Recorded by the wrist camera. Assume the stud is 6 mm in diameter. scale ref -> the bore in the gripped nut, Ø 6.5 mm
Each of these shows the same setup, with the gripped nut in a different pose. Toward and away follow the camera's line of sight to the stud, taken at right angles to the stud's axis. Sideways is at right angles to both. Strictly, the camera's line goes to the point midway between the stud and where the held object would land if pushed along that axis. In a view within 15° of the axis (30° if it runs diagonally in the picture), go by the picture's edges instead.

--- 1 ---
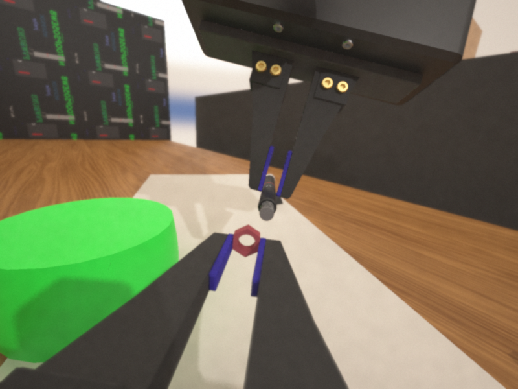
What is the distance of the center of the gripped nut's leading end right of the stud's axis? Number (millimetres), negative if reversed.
-6
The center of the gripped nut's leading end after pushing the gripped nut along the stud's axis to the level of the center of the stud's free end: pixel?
(248, 233)

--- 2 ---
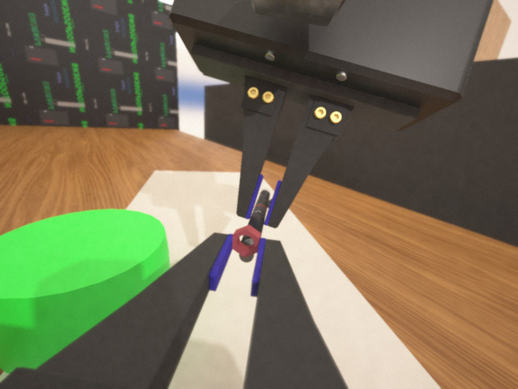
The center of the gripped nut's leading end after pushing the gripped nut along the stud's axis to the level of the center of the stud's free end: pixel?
(248, 236)

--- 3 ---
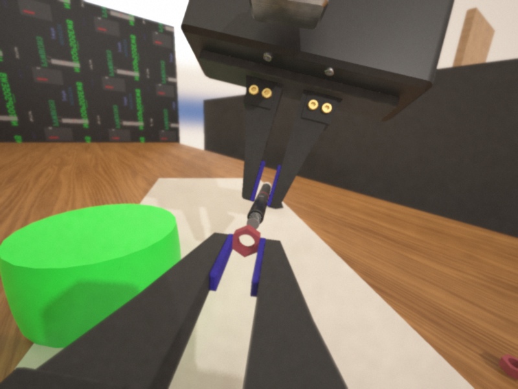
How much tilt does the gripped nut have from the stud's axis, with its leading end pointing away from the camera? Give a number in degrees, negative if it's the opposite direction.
0
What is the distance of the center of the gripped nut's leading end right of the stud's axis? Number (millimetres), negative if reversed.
0
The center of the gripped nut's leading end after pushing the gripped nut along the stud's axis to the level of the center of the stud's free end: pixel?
(252, 224)

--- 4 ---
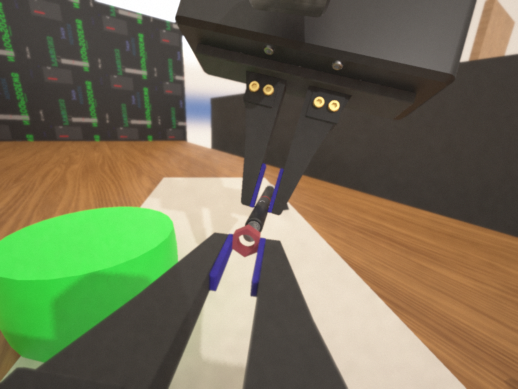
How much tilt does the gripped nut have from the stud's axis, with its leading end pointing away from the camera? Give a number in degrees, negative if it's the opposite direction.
+1
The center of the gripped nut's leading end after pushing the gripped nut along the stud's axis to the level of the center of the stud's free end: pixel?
(250, 232)

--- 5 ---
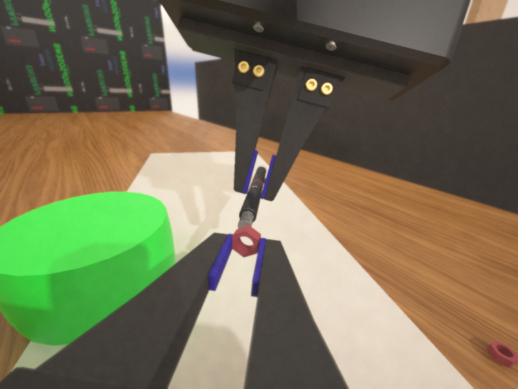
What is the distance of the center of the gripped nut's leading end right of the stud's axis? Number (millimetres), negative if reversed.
+3
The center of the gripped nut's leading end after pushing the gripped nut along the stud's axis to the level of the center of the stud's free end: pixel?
(251, 226)

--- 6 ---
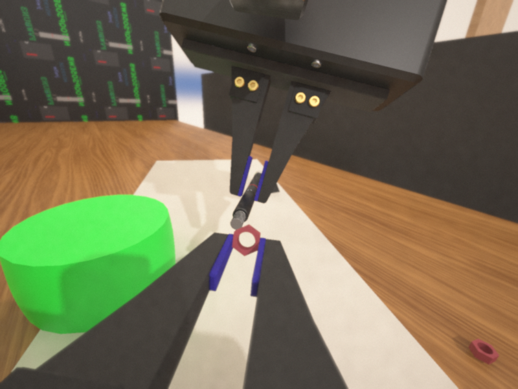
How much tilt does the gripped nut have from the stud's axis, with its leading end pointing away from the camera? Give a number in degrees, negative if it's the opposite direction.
+17
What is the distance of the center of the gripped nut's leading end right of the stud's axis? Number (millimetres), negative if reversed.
+7
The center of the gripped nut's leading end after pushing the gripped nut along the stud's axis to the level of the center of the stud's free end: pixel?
(253, 219)

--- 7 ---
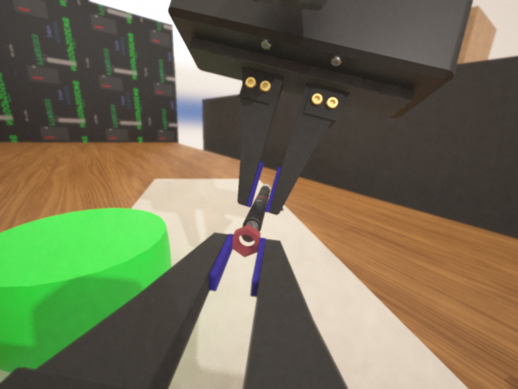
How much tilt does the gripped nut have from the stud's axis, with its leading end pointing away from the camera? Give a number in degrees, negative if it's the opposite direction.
0
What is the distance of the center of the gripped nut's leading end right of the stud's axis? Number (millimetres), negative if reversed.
0
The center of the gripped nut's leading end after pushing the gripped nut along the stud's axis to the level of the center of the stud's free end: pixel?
(248, 235)
